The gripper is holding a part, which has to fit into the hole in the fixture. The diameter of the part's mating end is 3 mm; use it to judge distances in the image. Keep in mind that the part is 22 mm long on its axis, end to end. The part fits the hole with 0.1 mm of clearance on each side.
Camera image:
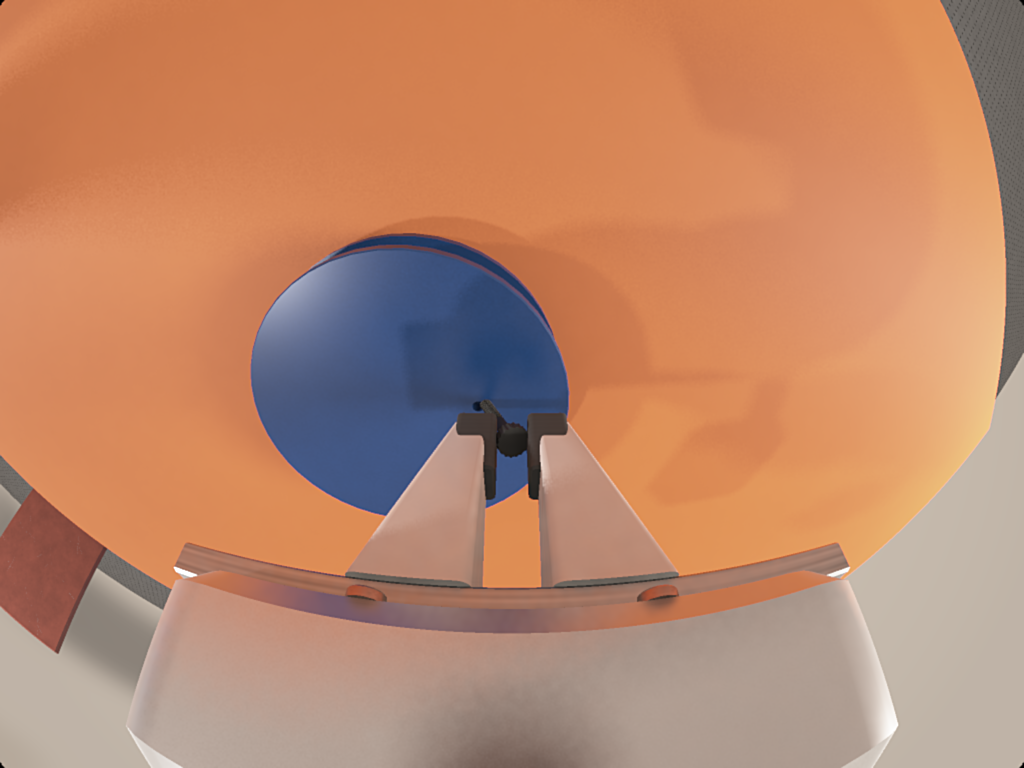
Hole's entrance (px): [478, 406]
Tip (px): [485, 404]
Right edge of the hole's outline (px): [484, 406]
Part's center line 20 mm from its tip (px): [510, 438]
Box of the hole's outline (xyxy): [472, 401, 484, 411]
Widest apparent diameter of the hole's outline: 13 px
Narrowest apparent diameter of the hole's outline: 10 px
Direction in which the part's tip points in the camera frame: [-0.32, -0.31, 0.89]
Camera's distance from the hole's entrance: 10.3 cm
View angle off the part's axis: 27°
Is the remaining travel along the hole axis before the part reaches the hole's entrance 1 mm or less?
Yes
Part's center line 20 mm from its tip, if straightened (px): [487, 458]
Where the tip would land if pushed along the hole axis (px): [485, 403]
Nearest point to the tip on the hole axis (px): [478, 407]
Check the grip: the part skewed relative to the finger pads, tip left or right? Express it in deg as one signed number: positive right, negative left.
-19
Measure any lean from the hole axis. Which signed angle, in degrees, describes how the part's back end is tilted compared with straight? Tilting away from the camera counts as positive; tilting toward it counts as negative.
-13°
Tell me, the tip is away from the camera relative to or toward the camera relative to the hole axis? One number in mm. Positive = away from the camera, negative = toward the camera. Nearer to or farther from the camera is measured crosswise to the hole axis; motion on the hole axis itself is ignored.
-1.0
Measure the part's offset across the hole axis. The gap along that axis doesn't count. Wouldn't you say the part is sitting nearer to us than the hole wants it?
Yes
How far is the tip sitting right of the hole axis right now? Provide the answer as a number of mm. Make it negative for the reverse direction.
1.9
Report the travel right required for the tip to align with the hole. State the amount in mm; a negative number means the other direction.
-1.9
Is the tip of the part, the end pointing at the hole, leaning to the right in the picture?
No
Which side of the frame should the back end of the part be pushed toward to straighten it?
Left
